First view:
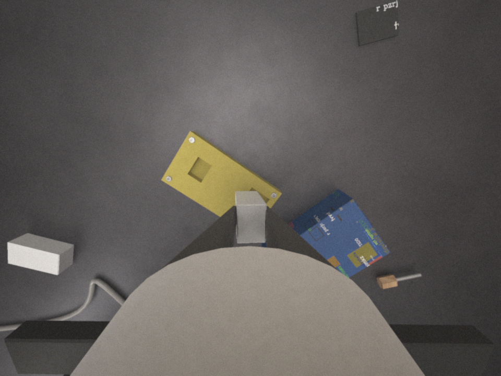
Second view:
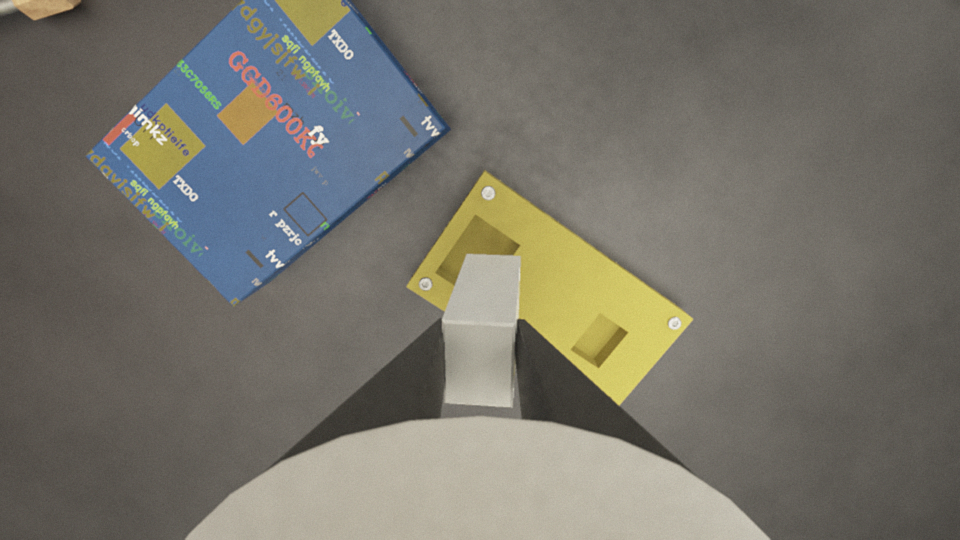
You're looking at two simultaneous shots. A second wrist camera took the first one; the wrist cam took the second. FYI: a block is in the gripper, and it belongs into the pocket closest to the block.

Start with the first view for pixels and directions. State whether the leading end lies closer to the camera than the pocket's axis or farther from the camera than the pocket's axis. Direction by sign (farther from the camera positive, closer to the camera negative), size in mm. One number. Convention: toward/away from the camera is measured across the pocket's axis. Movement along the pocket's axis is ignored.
-6

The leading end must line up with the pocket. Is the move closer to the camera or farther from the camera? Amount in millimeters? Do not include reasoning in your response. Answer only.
farther, 6 mm

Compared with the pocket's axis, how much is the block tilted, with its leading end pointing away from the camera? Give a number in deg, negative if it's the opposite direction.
+6.8

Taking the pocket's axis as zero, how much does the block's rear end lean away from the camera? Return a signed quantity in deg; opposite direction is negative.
-6.8

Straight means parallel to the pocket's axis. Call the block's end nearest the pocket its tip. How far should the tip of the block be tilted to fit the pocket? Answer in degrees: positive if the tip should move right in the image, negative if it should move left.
+5.3°

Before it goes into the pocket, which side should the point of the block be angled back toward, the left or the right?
It should be angled back toward the right.

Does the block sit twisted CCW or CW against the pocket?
It sits twisted 34.1° CCW.
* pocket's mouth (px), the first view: (252, 204)
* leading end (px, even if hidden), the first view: (246, 205)
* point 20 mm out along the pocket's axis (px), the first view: (252, 212)
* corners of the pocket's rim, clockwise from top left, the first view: (251, 187), (269, 199), (253, 221), (235, 209)
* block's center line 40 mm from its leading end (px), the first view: (250, 219)
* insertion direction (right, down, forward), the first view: [0.00, -0.27, 0.96]
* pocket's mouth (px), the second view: (477, 259)
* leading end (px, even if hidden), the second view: (493, 288)
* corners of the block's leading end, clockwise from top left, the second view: (468, 255), (518, 257), (516, 319), (469, 317)
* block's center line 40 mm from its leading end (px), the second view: (481, 346)
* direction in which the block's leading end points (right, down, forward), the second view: [0.10, -0.38, 0.92]
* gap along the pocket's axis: 18 mm
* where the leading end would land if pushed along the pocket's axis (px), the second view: (492, 274)
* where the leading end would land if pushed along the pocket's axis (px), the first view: (246, 198)

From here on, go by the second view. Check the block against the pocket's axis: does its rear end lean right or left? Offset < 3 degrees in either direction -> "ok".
left

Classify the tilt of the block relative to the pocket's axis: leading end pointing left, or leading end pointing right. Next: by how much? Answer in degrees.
right, 5.5 degrees
